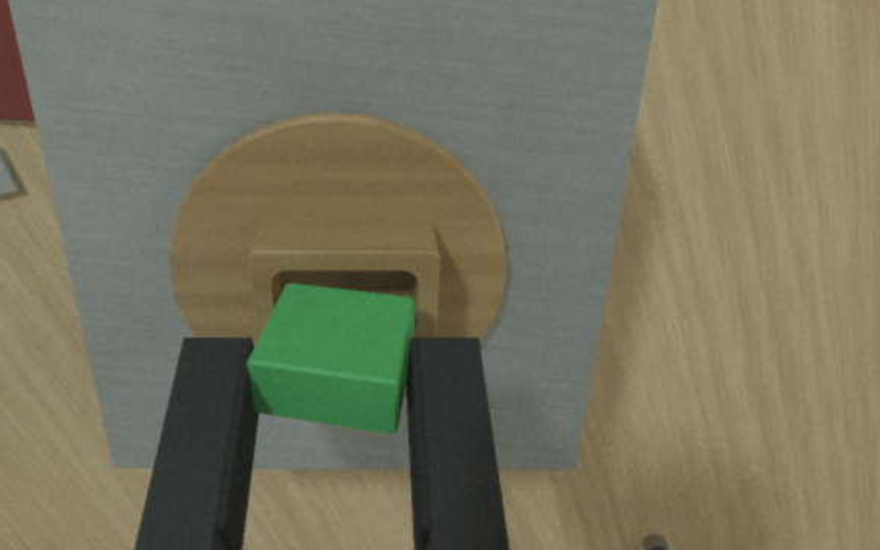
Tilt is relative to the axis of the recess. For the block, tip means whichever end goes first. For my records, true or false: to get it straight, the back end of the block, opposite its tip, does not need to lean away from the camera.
True
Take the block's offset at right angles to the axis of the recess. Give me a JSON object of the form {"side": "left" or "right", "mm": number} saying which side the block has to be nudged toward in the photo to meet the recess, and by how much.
{"side": "left", "mm": 1.1}
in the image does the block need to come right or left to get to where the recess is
left
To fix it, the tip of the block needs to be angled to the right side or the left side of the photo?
It needs to be angled to the left side.
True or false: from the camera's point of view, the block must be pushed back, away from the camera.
True
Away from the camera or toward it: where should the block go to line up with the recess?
Away from it
